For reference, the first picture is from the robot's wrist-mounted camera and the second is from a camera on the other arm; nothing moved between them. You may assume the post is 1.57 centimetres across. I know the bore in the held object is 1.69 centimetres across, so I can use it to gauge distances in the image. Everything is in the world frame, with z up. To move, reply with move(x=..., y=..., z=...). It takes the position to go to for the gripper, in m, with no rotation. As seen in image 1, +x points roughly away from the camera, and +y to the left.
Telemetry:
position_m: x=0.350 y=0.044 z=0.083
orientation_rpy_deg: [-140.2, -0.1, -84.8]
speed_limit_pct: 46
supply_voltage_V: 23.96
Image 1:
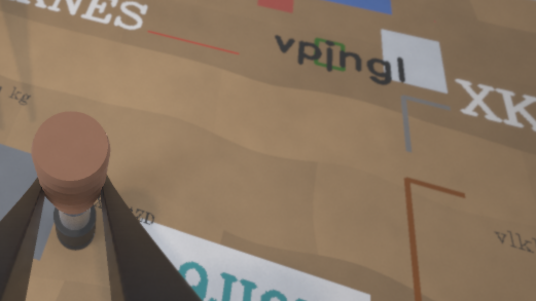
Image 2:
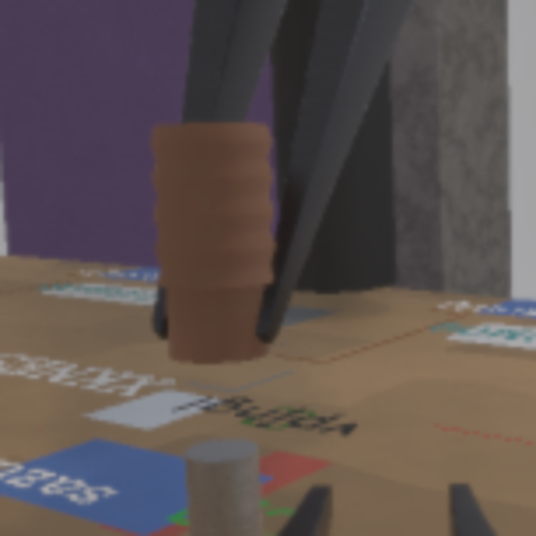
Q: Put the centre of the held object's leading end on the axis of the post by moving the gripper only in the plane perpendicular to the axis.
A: move(x=0.352, y=0.044, z=0.083)

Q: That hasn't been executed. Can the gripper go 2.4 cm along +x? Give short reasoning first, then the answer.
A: Now at x=0.350 y=0.044 z=0.083
Move by x=0.024 y=0.000 z=0.000
x: 0.350 + 0.024 = 0.374
y: 0.044 + 0.000 = 0.044
z: 0.083 + 0.000 = 0.083
Answer: move(x=0.374, y=0.044, z=0.083)
